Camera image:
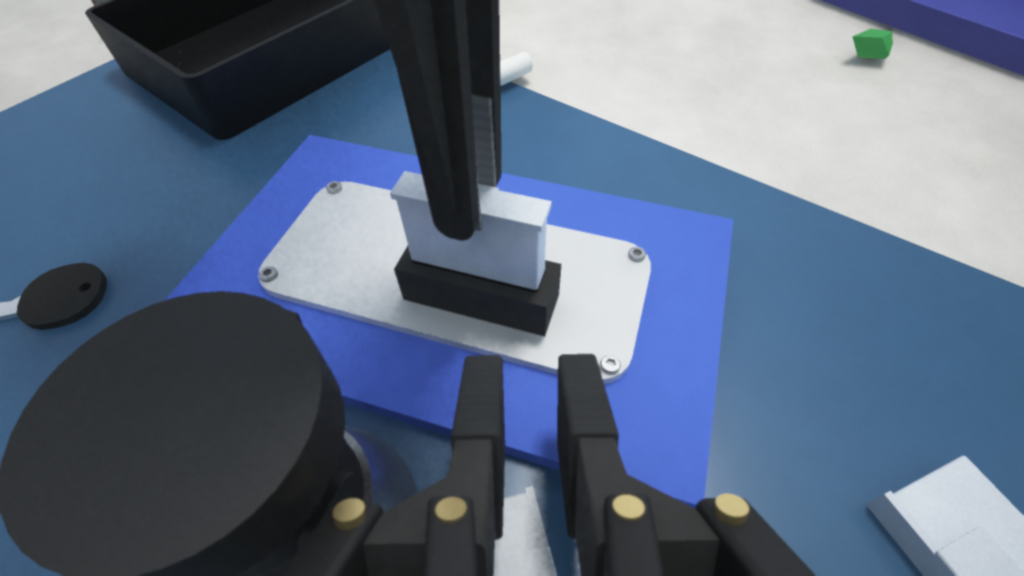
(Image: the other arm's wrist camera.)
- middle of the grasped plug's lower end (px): (477, 264)
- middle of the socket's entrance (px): (477, 266)
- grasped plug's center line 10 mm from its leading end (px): (474, 241)
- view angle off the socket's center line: 40°
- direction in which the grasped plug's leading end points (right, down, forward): [0.02, 0.60, 0.80]
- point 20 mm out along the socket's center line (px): (472, 218)
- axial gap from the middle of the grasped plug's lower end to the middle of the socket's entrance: 1.0 mm
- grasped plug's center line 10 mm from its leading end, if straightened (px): (474, 241)
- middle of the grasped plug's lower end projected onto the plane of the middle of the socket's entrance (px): (477, 266)
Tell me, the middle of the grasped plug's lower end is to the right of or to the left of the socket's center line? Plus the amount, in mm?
0.0 mm
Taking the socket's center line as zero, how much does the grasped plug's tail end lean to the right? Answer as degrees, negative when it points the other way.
0
